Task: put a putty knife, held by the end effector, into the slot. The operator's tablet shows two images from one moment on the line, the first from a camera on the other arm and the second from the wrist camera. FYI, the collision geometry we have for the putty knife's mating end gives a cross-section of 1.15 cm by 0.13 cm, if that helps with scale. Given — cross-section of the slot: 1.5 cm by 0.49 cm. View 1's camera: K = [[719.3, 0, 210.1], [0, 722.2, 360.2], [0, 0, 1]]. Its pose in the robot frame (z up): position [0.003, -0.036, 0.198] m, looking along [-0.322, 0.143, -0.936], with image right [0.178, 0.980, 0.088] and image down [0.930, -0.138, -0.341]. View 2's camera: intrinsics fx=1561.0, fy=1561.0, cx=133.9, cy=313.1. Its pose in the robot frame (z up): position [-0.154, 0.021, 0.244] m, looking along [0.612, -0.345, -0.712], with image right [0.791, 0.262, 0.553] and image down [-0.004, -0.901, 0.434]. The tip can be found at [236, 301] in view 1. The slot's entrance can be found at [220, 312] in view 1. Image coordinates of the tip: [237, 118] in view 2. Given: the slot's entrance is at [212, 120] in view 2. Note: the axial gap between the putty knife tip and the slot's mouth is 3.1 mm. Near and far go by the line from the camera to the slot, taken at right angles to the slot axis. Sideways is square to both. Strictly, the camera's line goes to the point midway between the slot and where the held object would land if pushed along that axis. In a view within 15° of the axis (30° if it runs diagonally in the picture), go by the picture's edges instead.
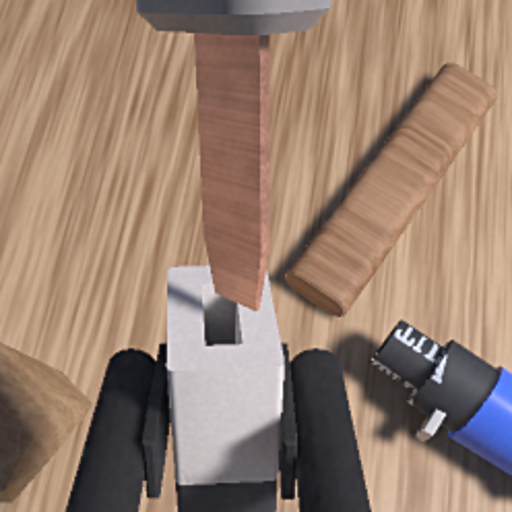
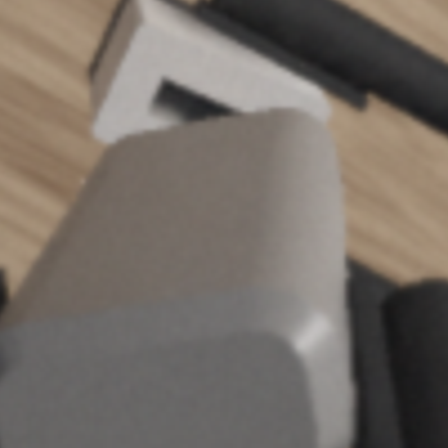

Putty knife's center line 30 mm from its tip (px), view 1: [230, 56]
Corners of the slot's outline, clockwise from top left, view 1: [201, 283], [234, 282], [242, 344], [205, 345]
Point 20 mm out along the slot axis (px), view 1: [219, 174]
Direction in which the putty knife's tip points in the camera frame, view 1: [0.04, 0.88, 0.48]
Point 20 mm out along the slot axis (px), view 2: [229, 168]
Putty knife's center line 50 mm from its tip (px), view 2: [205, 232]
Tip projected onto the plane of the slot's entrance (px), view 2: [234, 112]
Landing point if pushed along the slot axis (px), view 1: [236, 320]
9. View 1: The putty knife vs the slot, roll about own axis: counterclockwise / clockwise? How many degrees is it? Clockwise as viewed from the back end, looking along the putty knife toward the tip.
Counterclockwise, 36°
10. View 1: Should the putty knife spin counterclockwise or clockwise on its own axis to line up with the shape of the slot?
Clockwise
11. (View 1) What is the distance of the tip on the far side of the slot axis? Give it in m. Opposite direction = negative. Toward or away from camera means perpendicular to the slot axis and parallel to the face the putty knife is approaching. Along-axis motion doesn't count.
-0.0019
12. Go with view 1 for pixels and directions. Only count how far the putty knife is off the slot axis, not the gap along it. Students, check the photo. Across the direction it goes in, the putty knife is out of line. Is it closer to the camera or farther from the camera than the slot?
Closer
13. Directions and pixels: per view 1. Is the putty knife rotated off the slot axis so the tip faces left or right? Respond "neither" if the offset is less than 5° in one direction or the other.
neither
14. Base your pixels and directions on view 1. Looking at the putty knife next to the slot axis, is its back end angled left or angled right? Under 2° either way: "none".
none
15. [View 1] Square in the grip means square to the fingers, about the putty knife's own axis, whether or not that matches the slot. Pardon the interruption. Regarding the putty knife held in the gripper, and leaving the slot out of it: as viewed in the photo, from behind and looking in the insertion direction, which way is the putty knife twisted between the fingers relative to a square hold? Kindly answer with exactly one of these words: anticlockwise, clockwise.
anticlockwise
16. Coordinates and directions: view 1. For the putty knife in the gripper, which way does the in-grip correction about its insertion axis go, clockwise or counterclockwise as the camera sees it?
clockwise
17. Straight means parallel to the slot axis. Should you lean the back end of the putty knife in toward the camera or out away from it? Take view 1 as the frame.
toward
